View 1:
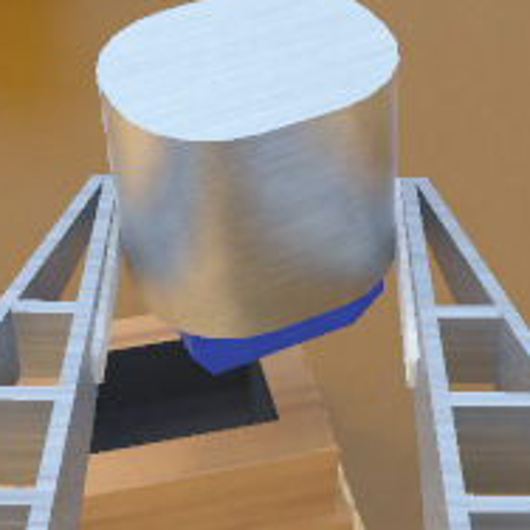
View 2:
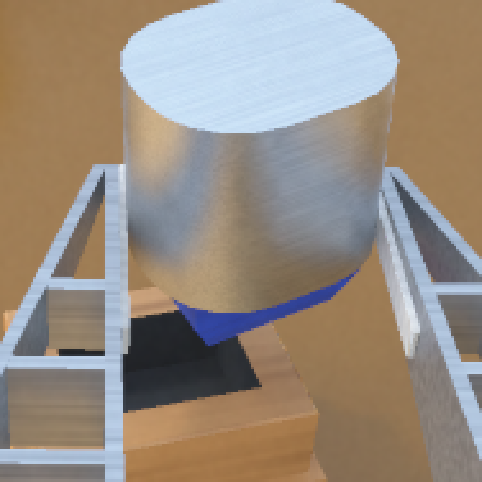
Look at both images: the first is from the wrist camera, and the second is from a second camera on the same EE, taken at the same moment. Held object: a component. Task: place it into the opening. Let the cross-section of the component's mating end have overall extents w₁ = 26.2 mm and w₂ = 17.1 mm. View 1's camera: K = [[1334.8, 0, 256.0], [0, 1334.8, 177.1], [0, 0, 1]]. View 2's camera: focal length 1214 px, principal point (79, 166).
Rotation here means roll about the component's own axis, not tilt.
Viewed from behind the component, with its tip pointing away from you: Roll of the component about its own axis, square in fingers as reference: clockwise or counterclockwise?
counterclockwise
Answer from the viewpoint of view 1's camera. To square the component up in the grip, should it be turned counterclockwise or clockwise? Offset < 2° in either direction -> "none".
clockwise
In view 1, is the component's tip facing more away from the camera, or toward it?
away
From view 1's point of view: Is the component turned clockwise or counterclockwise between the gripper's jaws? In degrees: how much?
26° counterclockwise
